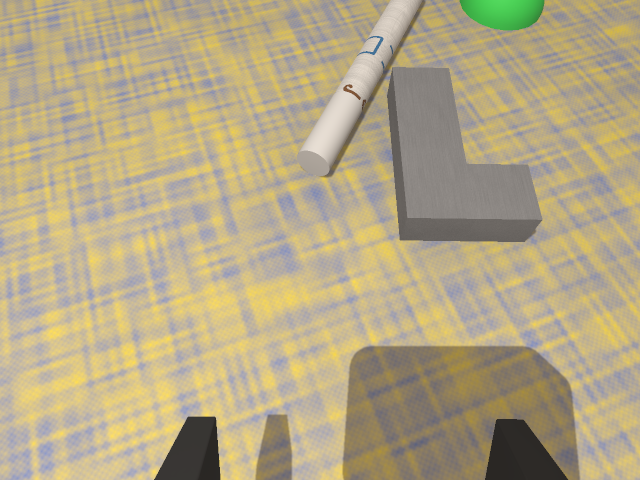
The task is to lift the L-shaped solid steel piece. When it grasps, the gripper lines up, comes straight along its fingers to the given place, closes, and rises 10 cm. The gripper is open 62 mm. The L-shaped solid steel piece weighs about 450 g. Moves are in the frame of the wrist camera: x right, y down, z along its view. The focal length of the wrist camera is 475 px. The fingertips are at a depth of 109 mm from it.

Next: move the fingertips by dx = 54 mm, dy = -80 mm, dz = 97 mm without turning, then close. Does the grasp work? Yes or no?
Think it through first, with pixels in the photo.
Open fingertips: (392, 166) and (534, 168)
Their height above the table: 16 mm
Way in: clear.
The fingers overlap it by 17 mm from their tips.
Width at the pads: 53 mm
Once gripped, the pads press on it head-on.
Weight: about 450 g
Center of mass: (441, 161)
The pads can hold that.
Answer: Yes

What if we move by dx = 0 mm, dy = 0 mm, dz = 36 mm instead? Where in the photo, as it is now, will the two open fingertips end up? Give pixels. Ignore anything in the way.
(243, 399) and (447, 401)

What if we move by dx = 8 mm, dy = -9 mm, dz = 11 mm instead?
(260, 395) and (506, 397)

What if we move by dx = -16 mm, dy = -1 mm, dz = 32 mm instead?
(186, 399) and (395, 401)
